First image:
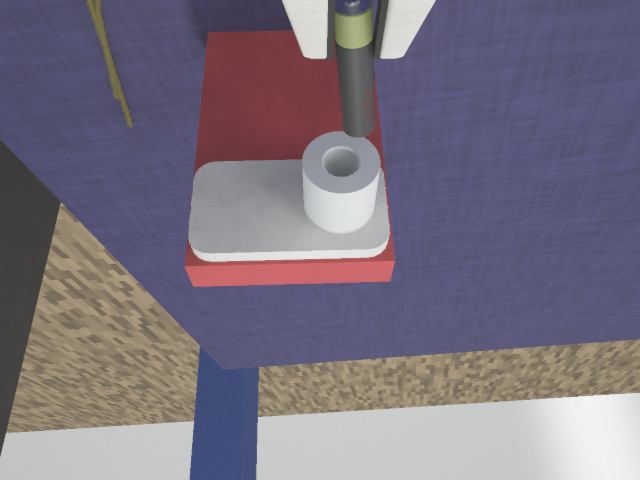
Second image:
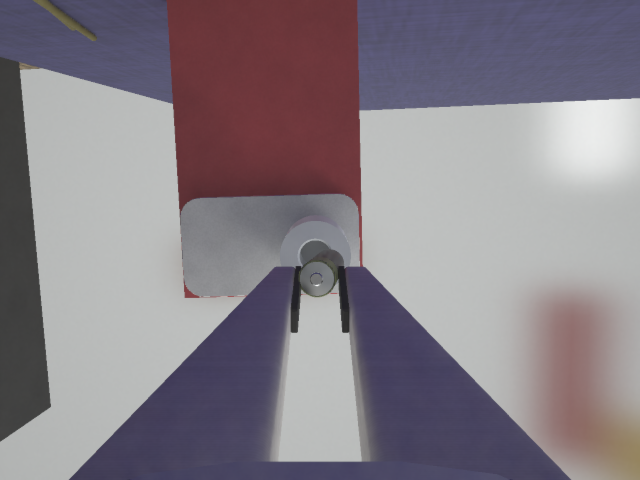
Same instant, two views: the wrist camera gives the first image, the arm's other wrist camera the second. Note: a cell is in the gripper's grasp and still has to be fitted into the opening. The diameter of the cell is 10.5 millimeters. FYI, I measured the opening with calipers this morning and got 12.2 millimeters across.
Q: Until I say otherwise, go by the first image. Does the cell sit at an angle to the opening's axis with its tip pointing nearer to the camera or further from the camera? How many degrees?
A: nearer, 3.7°
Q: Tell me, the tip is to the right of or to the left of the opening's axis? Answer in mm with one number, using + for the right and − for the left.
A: 5.1
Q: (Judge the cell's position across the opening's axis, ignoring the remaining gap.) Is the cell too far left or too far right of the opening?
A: right
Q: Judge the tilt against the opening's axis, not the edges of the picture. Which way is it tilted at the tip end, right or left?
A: right
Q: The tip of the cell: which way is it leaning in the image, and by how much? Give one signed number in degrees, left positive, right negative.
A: -5.8°
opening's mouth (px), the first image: [341, 161]
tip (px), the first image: [358, 126]
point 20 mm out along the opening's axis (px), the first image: [343, 122]
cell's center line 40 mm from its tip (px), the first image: [352, 17]
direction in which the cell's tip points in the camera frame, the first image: [0.10, 0.56, 0.82]
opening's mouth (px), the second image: [315, 256]
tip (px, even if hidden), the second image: [329, 263]
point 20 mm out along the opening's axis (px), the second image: [314, 265]
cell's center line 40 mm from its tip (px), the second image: [318, 277]
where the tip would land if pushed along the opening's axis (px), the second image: [328, 256]
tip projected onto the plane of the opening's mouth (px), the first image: [355, 161]
